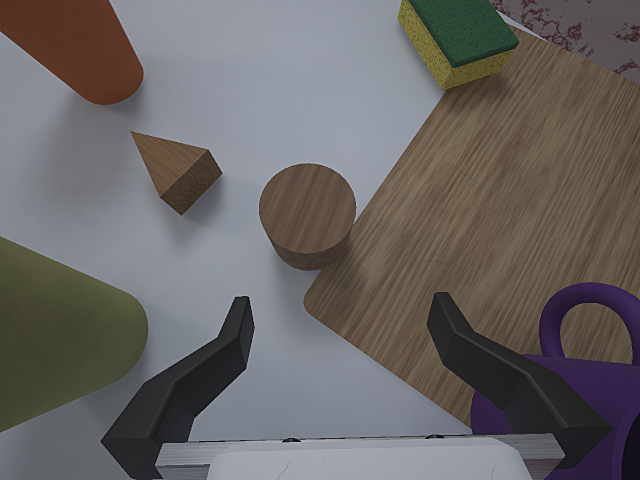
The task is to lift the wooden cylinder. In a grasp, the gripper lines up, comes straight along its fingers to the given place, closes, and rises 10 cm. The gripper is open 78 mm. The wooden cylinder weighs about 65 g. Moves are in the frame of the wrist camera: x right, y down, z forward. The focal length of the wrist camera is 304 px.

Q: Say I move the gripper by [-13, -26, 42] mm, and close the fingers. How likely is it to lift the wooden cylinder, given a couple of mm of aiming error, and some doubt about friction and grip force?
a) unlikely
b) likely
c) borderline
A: c
